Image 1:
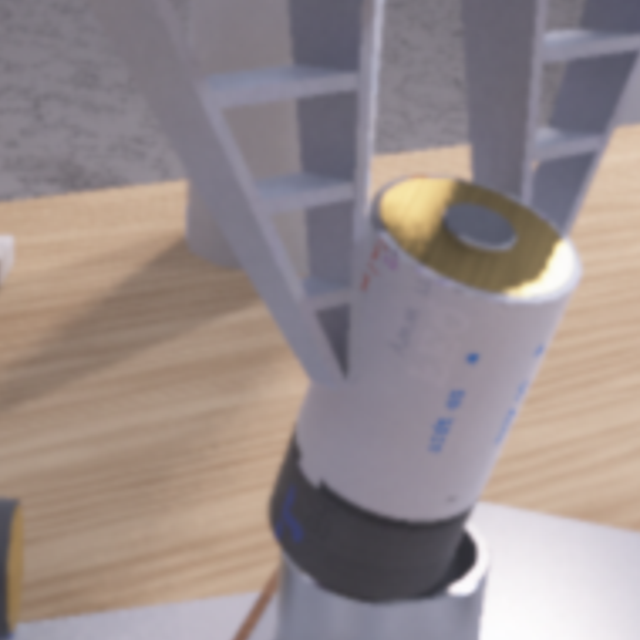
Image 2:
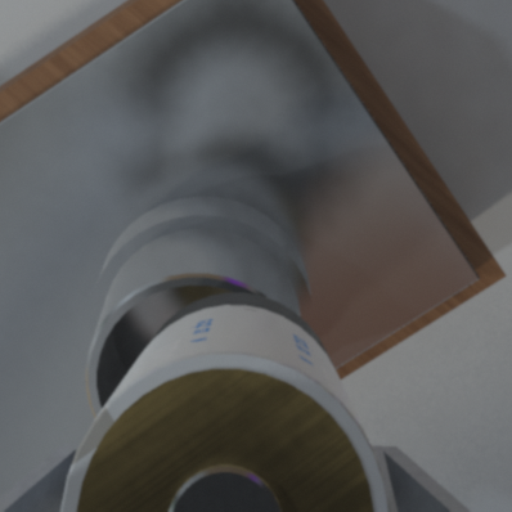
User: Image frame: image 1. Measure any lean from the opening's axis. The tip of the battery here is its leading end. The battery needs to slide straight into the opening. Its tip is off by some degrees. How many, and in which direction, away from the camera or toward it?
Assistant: 13 degrees, away from the camera.
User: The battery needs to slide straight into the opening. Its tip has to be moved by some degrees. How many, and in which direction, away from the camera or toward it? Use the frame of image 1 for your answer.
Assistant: 13 degrees, toward the camera.
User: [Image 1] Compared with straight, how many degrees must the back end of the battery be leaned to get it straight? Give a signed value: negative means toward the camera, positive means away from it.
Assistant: +13°
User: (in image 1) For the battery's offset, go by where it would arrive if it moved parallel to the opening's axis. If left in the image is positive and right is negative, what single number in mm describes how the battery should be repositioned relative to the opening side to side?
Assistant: -3.8 mm
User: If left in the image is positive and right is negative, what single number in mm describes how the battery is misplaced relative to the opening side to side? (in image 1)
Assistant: +3.8 mm
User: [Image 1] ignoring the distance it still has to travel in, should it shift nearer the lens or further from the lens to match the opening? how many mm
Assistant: further from the lens, 3.5 mm
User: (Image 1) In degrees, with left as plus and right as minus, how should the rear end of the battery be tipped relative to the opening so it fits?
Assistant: +13°
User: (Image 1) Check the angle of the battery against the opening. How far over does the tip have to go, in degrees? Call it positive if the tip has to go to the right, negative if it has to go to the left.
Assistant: +13°
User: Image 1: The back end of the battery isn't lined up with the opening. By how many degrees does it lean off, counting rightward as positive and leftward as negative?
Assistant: +13°
